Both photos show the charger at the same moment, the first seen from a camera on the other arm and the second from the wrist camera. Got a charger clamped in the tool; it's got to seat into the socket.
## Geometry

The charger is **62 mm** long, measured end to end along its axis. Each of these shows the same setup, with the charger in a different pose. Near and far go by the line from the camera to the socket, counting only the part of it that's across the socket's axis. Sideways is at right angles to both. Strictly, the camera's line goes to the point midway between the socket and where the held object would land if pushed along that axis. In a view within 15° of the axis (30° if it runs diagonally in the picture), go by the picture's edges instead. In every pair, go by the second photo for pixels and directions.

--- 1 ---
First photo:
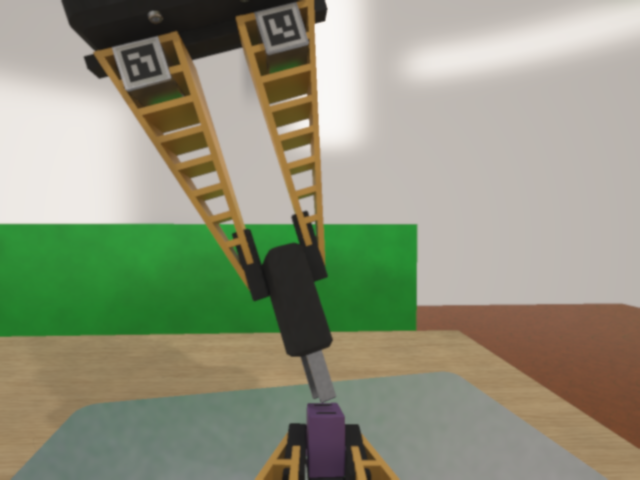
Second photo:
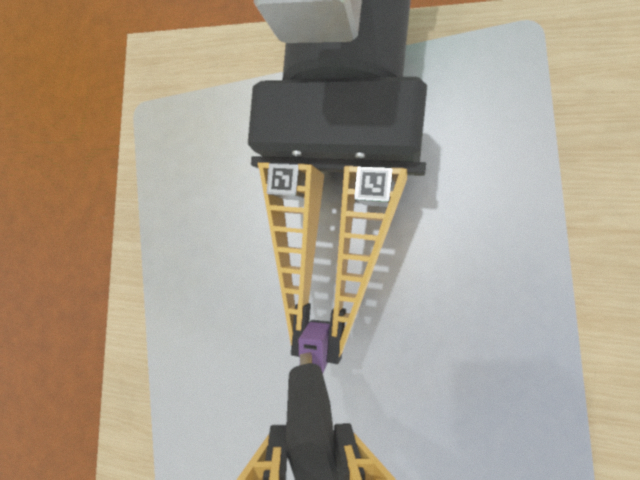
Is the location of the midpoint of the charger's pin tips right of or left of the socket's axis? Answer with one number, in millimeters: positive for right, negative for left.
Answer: +0.7
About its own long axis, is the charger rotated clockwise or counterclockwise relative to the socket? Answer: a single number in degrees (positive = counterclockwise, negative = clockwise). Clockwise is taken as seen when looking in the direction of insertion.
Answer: +11
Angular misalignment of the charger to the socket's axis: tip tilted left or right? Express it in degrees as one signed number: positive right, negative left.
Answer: -18
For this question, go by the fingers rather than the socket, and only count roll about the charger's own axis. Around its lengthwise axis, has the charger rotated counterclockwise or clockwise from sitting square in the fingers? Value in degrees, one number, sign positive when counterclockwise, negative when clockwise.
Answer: +14
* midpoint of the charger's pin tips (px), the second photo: (308, 363)

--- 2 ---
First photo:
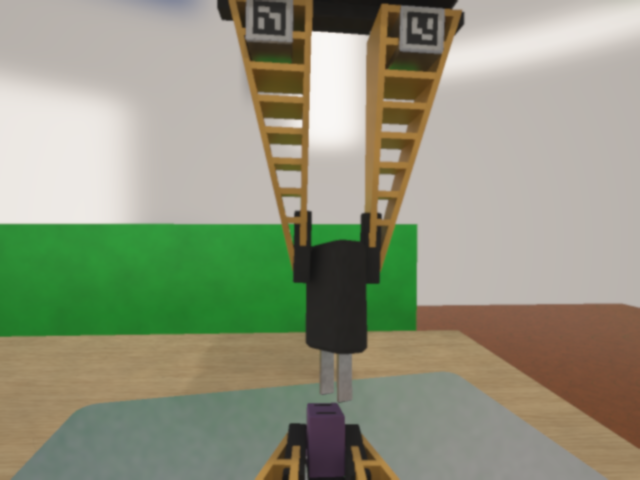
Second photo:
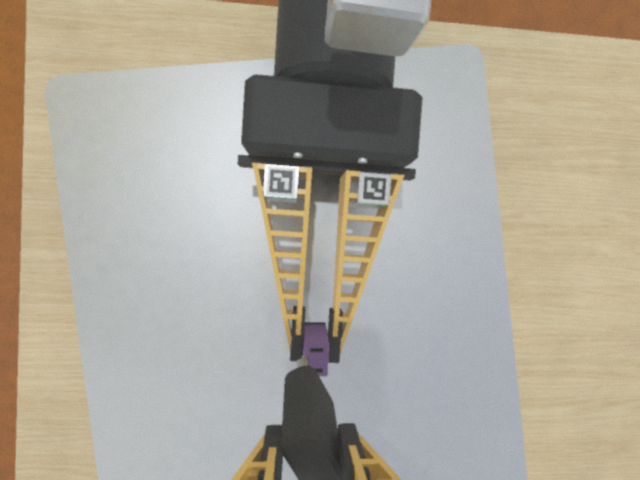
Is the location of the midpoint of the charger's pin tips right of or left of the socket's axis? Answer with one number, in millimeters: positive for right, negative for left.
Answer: -4.6
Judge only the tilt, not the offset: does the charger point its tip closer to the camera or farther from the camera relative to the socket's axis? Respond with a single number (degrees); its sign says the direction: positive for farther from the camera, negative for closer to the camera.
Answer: +3
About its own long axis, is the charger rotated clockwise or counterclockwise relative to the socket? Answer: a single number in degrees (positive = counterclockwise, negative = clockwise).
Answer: +27
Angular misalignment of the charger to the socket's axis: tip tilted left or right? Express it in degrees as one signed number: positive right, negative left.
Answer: -1
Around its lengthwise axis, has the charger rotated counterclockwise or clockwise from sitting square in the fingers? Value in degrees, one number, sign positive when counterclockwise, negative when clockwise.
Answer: +27
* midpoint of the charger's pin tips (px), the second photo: (308, 368)

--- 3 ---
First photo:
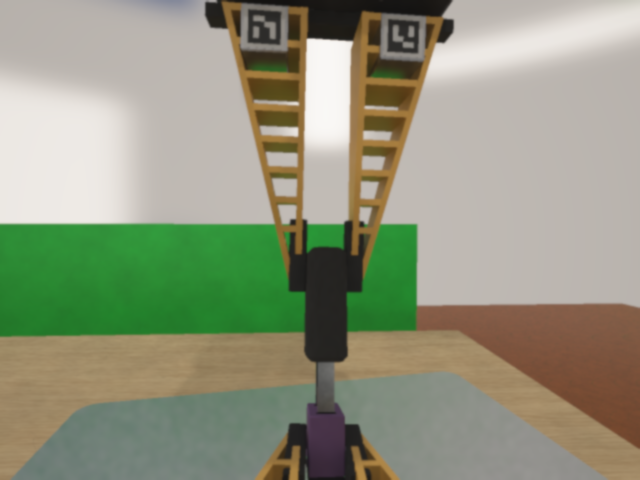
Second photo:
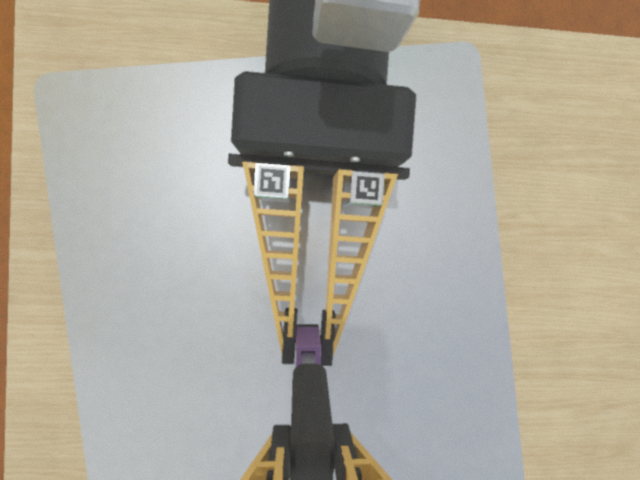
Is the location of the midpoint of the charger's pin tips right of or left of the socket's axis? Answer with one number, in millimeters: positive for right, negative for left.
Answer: 0.0
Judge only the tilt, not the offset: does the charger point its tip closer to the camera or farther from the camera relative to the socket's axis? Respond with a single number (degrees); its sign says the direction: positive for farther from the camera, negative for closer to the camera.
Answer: 0
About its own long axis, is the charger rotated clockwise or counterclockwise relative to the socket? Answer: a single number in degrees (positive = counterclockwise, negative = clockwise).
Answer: 0
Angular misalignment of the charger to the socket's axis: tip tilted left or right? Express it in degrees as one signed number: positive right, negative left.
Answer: 0
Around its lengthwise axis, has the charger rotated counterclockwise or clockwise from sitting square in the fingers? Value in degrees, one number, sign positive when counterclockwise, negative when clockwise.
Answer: 0
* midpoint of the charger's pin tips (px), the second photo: (308, 363)

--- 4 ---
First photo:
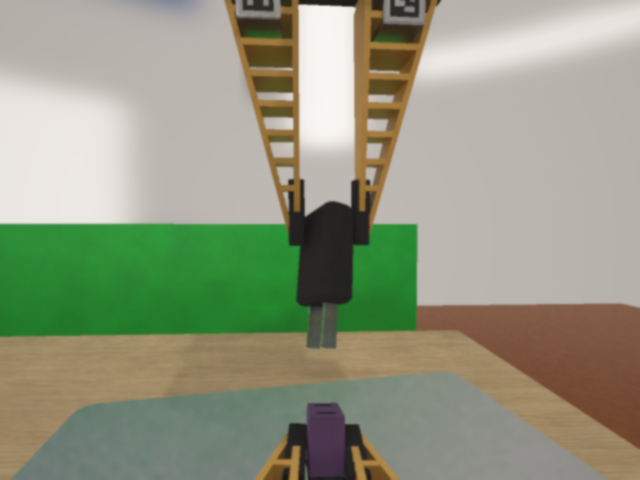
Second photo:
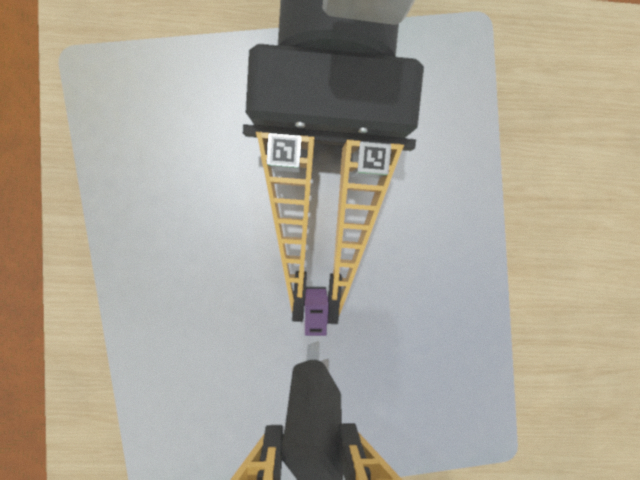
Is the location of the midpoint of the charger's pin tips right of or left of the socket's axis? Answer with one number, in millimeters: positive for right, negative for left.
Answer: +1.1
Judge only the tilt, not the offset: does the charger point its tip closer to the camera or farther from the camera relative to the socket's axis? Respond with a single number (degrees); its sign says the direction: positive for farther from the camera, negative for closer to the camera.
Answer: -6
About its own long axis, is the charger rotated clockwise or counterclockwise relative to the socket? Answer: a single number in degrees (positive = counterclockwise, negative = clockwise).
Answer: +26
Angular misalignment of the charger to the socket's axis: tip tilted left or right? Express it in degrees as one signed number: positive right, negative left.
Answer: +3
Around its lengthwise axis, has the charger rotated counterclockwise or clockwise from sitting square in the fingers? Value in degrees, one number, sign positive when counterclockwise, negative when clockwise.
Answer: +26
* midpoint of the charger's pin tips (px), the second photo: (318, 351)

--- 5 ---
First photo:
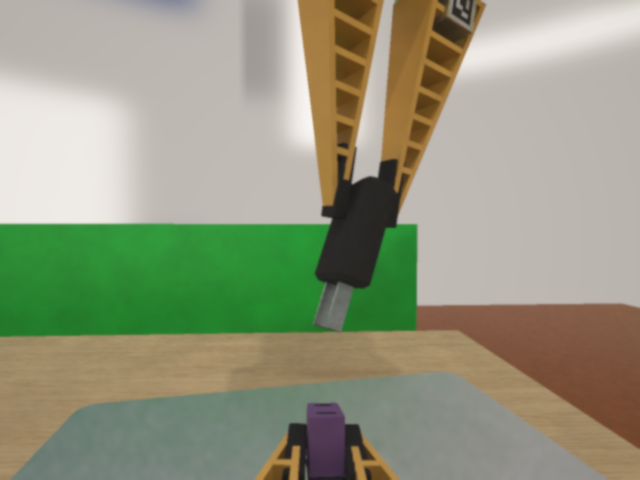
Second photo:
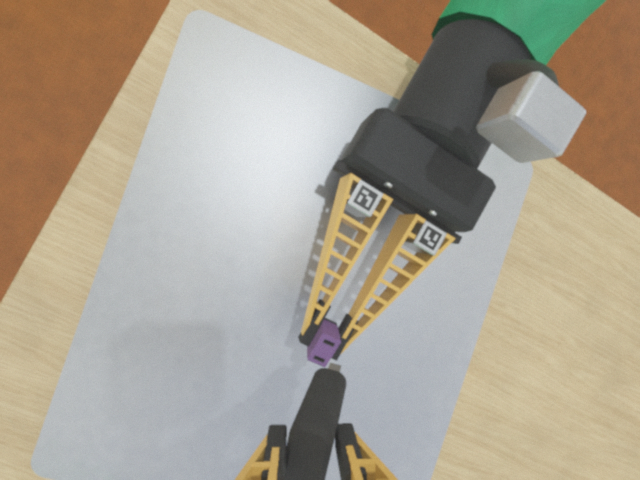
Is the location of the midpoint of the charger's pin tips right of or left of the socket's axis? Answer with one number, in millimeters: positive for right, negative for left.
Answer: +3.6
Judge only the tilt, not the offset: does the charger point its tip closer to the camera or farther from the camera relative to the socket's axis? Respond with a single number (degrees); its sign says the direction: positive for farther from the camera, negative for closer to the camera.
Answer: +10
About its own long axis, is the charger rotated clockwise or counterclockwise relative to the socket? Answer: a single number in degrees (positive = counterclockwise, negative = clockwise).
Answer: +19
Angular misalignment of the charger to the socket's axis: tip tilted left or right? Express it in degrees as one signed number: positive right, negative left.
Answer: +14
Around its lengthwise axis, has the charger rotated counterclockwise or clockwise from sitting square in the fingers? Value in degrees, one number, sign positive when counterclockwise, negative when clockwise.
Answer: -9
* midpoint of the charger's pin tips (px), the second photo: (333, 375)

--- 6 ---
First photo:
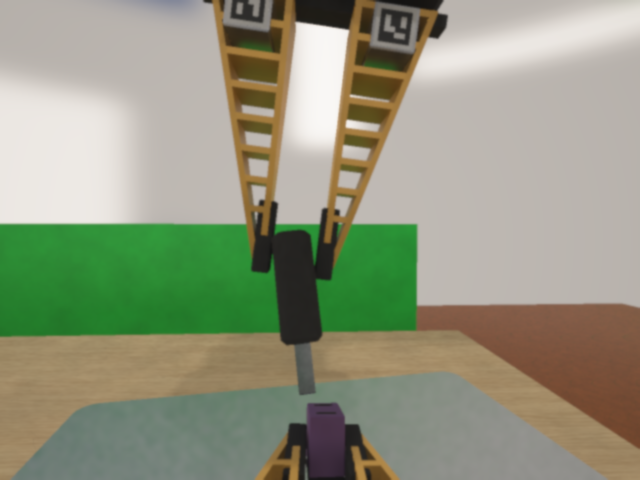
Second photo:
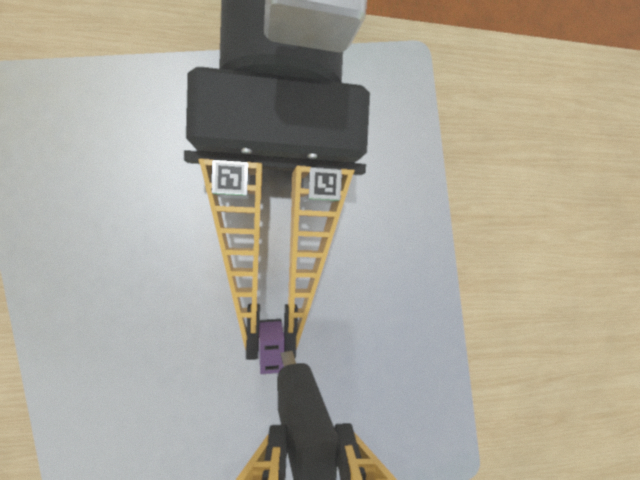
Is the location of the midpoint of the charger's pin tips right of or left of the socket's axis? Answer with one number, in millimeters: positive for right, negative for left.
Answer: +7.1
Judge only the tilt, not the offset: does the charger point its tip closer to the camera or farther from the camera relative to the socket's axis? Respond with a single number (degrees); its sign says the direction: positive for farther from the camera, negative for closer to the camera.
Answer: -2
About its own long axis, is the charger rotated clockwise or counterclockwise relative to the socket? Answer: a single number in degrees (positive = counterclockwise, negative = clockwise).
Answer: 0
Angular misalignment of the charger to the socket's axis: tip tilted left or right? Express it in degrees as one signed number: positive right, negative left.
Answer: -7
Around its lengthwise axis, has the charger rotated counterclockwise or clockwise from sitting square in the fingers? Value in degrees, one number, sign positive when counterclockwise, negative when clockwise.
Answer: 0
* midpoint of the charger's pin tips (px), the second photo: (285, 362)
